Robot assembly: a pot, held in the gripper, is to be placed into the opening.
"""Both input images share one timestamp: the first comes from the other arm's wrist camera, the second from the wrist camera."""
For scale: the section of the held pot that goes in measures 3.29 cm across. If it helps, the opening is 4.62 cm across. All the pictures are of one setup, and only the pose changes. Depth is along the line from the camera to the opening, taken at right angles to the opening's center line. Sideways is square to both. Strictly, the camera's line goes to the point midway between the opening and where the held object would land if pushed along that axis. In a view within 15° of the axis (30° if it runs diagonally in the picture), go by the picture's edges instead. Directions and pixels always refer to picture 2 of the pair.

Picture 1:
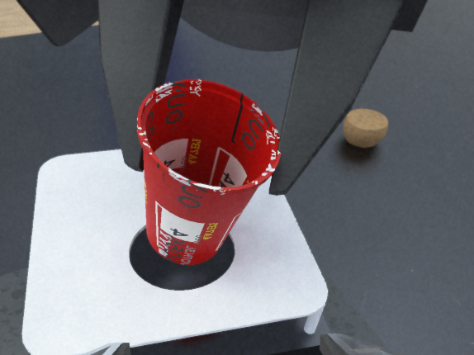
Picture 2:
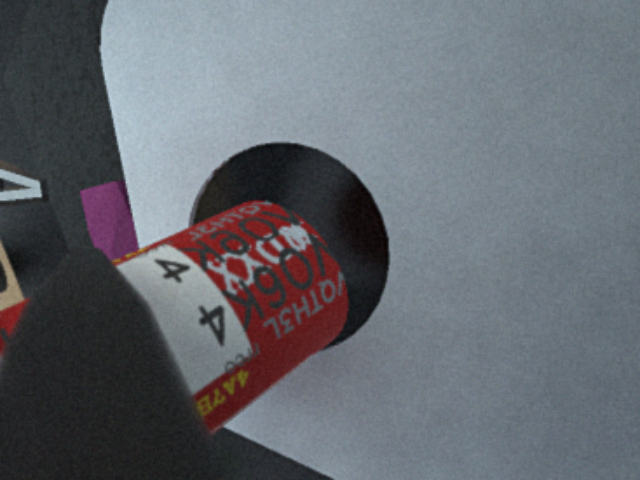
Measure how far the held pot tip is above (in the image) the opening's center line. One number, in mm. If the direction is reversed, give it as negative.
-4.3

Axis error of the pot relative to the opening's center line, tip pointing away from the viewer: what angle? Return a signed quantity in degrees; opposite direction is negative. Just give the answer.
-17

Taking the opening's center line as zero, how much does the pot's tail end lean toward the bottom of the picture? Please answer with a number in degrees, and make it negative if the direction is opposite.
3
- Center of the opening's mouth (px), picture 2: (265, 259)

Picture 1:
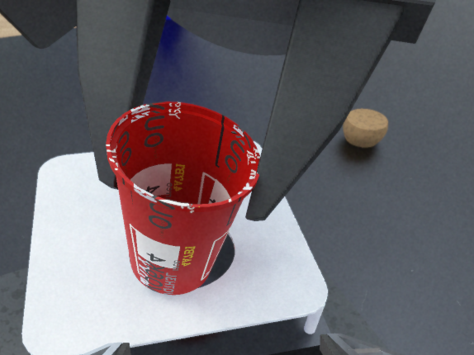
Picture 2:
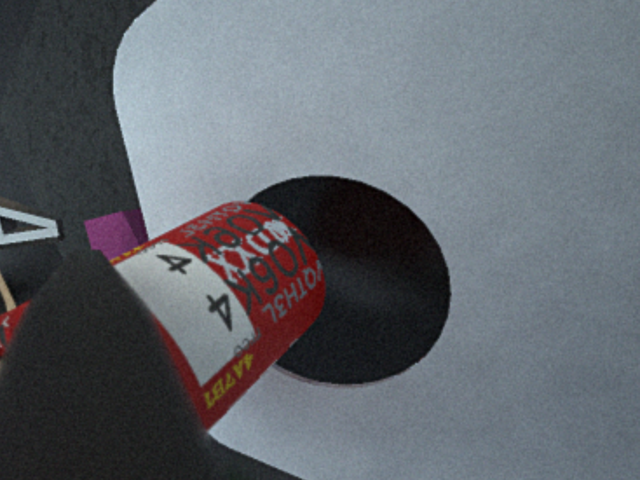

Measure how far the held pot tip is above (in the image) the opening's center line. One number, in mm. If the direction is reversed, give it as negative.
9.6

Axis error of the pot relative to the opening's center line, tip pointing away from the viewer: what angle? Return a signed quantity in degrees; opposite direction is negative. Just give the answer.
-11

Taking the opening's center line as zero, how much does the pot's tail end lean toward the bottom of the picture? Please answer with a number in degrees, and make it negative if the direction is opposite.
4
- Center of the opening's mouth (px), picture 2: (304, 291)

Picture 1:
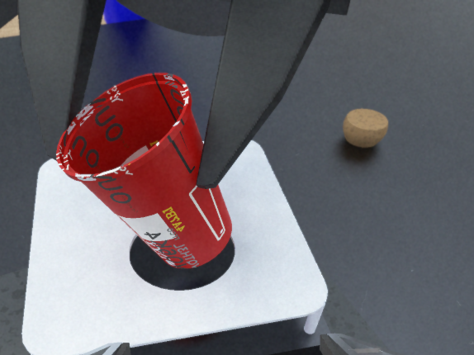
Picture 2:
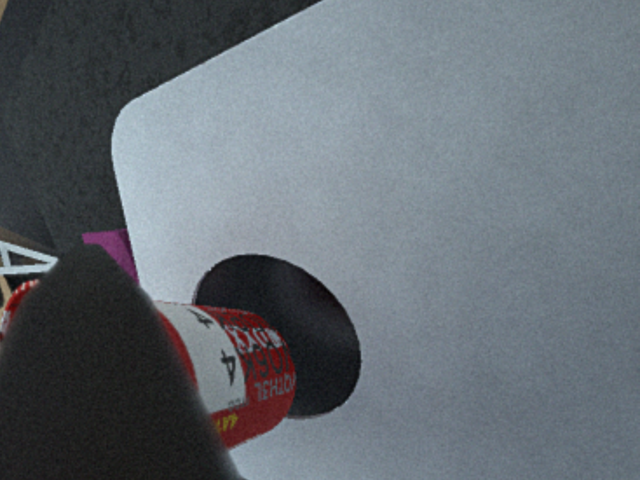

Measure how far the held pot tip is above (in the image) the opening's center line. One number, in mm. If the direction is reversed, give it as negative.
-2.6

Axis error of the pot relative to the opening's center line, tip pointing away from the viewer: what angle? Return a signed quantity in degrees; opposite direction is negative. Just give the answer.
14

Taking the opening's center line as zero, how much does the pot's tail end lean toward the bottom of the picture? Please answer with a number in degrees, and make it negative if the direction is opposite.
-16
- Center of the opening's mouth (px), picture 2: (260, 340)

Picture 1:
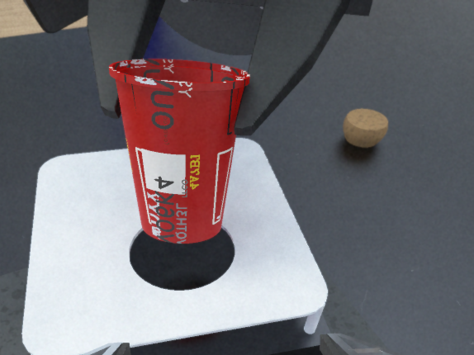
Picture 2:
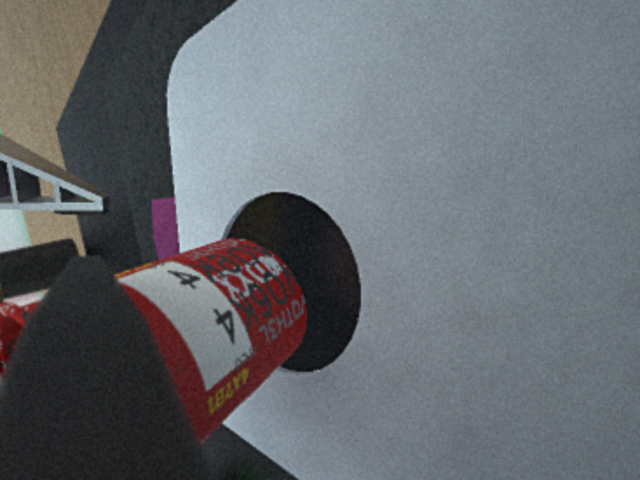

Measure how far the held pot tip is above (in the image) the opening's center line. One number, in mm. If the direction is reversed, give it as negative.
-1.8

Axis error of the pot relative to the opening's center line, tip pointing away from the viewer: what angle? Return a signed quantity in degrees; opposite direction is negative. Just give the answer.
12

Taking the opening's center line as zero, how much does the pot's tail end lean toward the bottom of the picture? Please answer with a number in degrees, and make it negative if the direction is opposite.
11
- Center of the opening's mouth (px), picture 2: (273, 287)
